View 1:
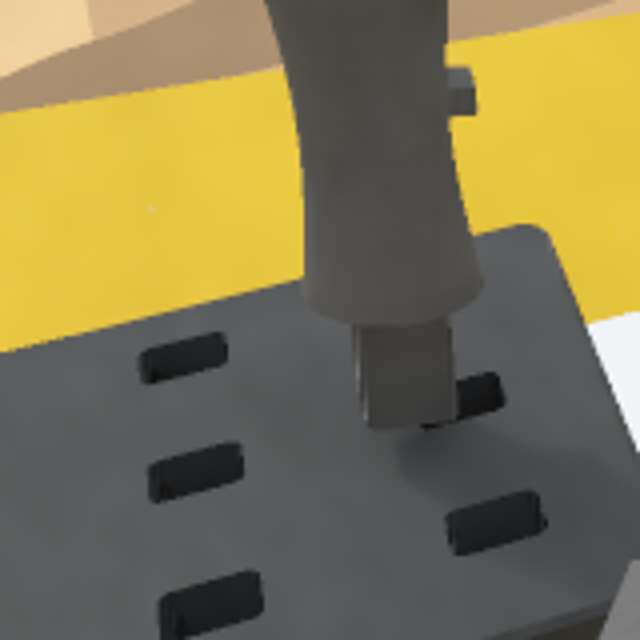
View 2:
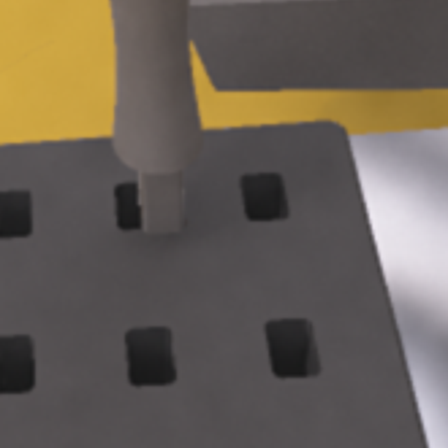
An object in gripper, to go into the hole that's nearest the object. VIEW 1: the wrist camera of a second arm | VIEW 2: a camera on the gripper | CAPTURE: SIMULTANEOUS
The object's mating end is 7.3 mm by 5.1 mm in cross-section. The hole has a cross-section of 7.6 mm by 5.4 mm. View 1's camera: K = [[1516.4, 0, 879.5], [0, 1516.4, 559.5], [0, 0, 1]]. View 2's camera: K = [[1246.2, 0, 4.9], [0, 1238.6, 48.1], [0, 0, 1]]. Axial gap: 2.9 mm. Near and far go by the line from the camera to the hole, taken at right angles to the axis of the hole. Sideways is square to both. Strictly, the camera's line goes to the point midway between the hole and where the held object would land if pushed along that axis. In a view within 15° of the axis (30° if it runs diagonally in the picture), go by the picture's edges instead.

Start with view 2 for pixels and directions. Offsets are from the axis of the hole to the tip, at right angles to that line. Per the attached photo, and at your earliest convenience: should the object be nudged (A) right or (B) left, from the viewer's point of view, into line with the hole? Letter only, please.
B

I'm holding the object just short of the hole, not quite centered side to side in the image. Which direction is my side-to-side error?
Rightward.

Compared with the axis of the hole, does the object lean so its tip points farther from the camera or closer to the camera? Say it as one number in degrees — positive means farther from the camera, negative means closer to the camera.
-10

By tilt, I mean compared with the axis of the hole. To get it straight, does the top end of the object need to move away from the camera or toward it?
Toward

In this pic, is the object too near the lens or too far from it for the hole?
Too near

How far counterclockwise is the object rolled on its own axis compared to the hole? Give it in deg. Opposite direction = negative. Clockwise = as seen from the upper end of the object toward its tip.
0
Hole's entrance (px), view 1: [458, 400]
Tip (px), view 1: [410, 407]
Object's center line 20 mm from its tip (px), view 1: [382, 191]
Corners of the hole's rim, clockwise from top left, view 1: [408, 393], [496, 369], [509, 407], [419, 432]
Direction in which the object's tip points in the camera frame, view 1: [-0.11, 0.72, 0.69]
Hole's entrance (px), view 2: [136, 205]
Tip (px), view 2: [162, 213]
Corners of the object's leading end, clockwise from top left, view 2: [139, 194], [180, 191], [186, 232], [143, 235]
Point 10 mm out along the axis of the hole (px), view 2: [133, 153]
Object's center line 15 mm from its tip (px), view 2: [156, 116]
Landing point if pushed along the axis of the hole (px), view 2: [163, 228]
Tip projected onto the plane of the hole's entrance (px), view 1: [419, 434]
